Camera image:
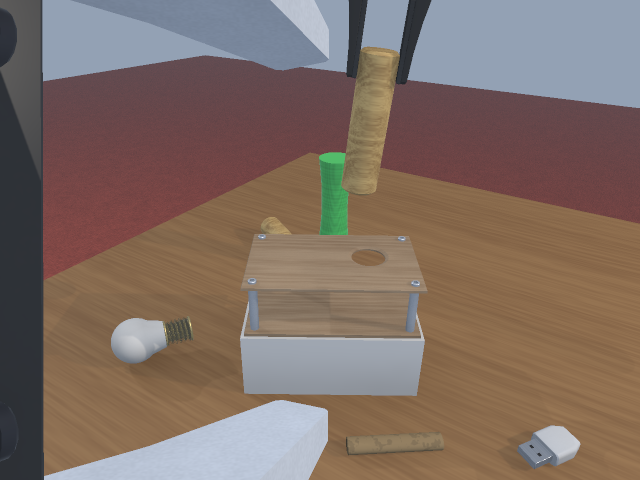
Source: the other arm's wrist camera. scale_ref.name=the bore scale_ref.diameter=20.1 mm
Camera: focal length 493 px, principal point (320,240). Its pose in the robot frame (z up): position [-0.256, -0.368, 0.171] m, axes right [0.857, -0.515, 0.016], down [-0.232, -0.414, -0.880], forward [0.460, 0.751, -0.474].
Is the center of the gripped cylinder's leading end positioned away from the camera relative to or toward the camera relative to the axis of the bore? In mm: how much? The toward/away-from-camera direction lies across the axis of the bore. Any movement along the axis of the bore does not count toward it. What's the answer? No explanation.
6 mm away
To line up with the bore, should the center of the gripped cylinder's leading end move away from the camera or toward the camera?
toward
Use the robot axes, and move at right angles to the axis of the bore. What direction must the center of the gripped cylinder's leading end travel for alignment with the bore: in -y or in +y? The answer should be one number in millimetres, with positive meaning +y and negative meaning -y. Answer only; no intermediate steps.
-10
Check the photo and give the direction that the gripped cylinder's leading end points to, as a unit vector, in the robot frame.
[-0.08, 0.06, -1.00]
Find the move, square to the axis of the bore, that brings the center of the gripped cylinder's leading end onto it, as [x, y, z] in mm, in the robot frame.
[2.8, -10.1, 0.0]
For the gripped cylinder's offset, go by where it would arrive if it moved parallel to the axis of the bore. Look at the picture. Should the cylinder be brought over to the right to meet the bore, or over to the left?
right
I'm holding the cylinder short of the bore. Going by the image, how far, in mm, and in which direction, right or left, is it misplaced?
8 mm, left
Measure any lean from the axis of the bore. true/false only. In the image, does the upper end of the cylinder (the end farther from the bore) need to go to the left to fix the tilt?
true
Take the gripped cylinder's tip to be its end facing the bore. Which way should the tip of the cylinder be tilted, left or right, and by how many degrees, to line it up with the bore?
Right, 5 degrees
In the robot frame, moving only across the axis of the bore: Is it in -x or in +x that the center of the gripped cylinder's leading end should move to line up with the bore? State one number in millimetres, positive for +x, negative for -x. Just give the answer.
+3
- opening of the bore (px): (368,255)
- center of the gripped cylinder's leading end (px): (358,189)
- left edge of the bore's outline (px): (351,254)
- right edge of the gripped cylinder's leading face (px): (373,191)
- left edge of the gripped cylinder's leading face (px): (343,187)
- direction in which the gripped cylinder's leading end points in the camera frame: [-0.11, 0.87, 0.48]
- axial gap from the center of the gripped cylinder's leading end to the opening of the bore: 39 mm
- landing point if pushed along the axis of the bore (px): (354,249)
